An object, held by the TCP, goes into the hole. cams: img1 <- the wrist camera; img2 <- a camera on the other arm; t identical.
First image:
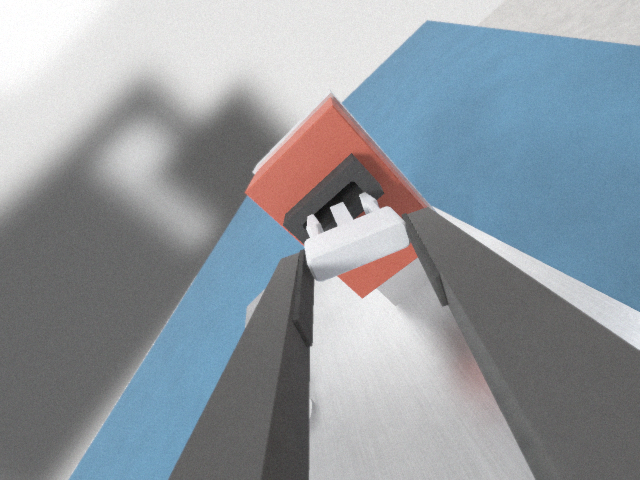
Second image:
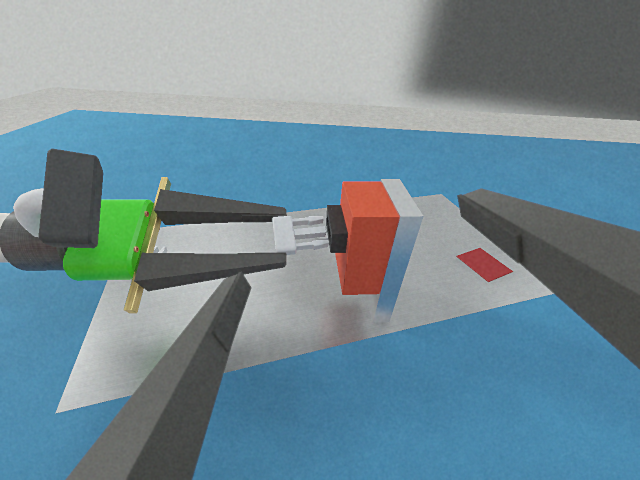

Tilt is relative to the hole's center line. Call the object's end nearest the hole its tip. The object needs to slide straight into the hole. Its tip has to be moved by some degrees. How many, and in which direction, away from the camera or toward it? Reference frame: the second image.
6 degrees, toward the camera.
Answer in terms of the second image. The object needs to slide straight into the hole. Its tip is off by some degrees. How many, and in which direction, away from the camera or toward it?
6 degrees, away from the camera.
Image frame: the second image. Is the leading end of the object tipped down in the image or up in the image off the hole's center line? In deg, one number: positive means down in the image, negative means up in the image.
-5
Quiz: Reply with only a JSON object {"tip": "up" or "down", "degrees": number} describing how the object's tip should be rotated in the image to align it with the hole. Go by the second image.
{"tip": "down", "degrees": 5}
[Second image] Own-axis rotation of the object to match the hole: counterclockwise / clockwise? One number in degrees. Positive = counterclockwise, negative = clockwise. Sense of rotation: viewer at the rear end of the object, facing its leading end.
+22
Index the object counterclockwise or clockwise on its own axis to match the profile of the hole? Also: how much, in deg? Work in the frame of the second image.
Counterclockwise, 22 deg
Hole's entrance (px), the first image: [332, 209]
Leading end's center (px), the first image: [339, 212]
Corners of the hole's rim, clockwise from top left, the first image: [301, 225], [352, 179], [365, 193], [313, 237]
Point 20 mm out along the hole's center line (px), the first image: [334, 228]
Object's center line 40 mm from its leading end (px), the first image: [356, 245]
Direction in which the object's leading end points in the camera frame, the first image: [-0.10, -0.37, 0.92]
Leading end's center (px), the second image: [325, 231]
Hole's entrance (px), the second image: [328, 228]
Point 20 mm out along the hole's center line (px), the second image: [306, 228]
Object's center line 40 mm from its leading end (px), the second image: [281, 235]
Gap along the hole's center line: 3.0 mm
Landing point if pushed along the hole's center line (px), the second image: [328, 231]
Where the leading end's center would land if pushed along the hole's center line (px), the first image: [338, 209]
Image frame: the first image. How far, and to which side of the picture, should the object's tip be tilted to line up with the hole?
6° to the right
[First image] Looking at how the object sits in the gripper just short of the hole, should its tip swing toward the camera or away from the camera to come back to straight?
Its tip should swing 4° toward the camera.
